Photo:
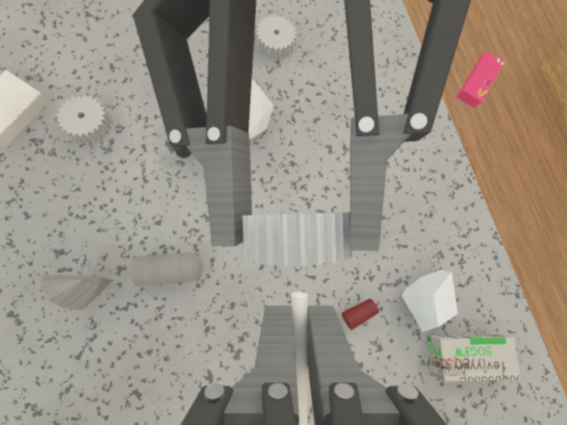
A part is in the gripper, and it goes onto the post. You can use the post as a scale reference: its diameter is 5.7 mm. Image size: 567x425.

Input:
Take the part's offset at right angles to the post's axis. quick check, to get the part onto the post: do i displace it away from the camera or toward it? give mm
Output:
toward the camera, 11.0 mm
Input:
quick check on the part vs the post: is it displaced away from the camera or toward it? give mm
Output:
away from the camera, 11.0 mm
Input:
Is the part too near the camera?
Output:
No
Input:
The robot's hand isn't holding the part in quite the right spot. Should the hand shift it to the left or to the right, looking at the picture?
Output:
It should shift it to the right.
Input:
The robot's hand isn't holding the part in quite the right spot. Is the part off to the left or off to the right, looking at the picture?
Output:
It's off to the left.
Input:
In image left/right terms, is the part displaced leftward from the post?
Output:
Yes
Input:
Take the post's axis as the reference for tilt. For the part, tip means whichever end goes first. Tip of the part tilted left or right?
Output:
Right
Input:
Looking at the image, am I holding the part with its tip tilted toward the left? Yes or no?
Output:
No
